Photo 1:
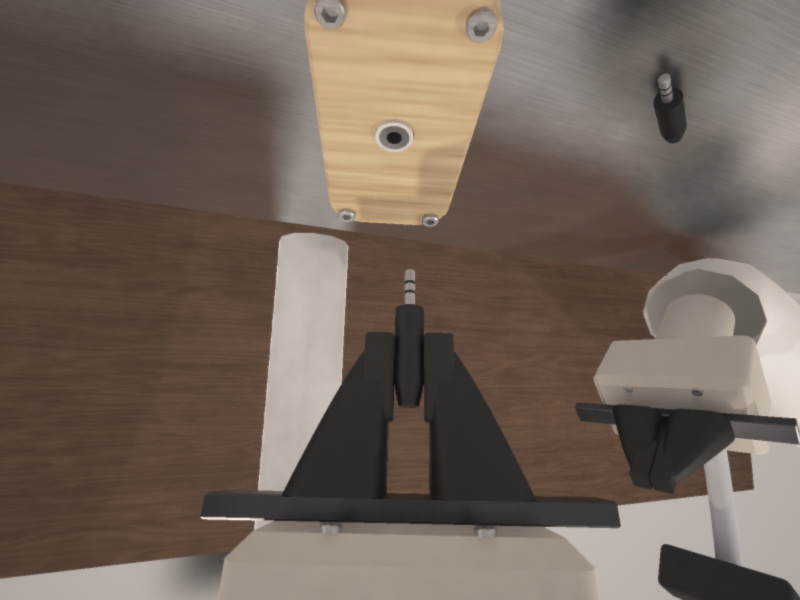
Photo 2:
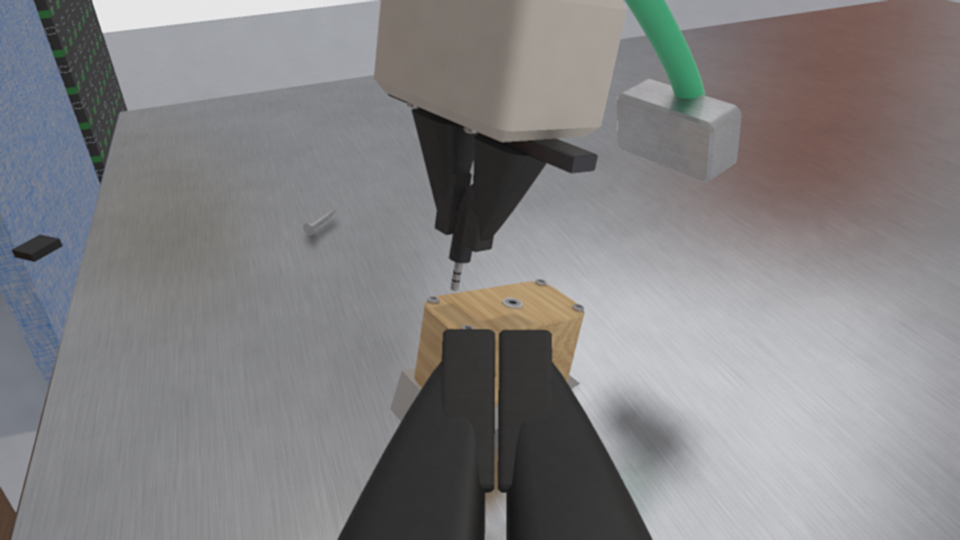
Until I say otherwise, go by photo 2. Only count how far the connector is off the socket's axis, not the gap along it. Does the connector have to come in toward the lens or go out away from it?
out
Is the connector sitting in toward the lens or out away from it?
in
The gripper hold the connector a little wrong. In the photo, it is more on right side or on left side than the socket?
Left side
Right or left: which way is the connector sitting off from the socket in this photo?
left
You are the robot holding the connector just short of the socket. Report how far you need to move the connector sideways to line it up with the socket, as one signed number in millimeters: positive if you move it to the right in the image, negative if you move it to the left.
+26.3 mm
